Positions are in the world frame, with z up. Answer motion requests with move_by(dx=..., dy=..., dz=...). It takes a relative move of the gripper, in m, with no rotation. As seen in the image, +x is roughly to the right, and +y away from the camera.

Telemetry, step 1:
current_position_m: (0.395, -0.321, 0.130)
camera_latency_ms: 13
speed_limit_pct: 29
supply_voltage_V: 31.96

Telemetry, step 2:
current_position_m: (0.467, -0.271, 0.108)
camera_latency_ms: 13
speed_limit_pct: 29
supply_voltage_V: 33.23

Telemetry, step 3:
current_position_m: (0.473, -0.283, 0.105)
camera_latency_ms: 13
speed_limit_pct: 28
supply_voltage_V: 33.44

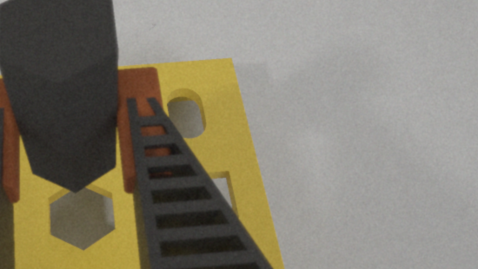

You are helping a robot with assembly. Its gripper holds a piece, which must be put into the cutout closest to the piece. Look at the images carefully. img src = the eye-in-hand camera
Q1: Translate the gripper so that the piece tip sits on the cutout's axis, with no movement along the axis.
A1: move_by(dx=0.000, dy=0.000, dz=0.000)

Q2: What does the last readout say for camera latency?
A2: 13 ms

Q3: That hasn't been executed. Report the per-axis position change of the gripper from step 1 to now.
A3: (0.078, 0.038, -0.025)
